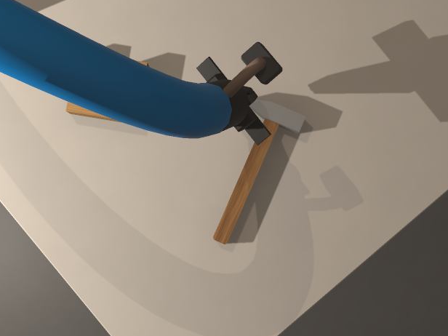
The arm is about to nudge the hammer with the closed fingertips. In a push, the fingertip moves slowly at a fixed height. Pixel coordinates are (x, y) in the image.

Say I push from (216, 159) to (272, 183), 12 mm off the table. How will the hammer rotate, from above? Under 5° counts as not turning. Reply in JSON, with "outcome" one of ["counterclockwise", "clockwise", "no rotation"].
{"outcome": "counterclockwise"}
